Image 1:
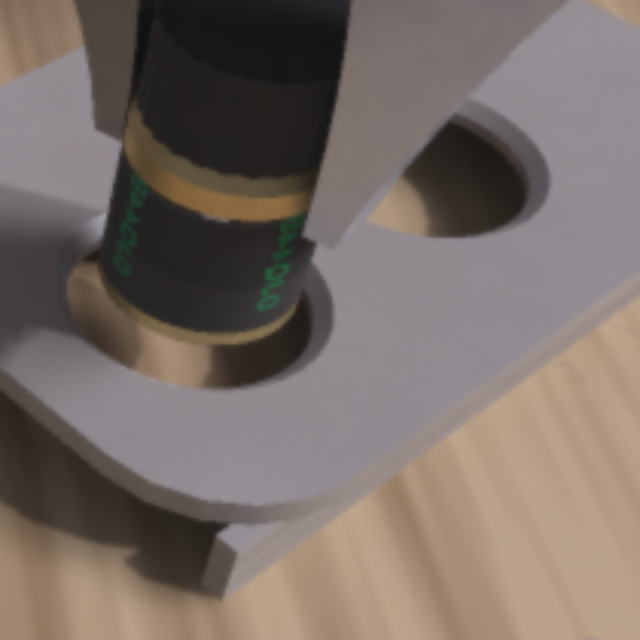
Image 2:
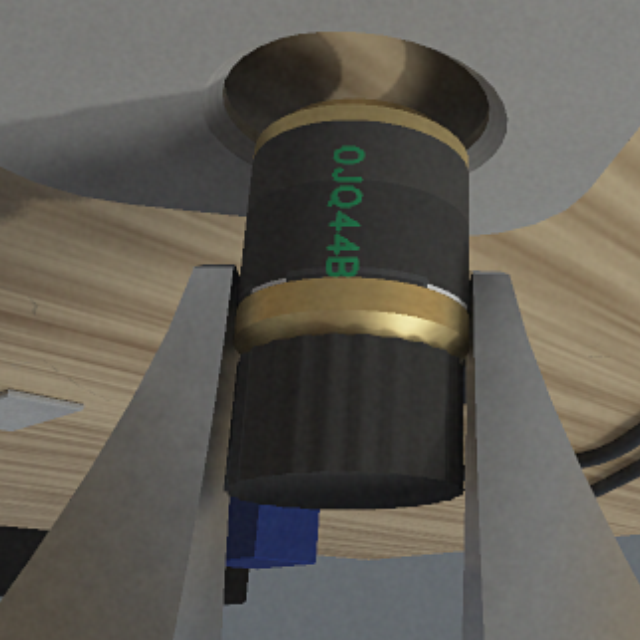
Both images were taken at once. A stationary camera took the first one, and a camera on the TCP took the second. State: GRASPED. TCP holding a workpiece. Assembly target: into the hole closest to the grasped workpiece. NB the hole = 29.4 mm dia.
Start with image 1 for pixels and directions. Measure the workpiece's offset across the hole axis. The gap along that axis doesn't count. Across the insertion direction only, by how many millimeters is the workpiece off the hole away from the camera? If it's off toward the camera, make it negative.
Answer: -2 mm
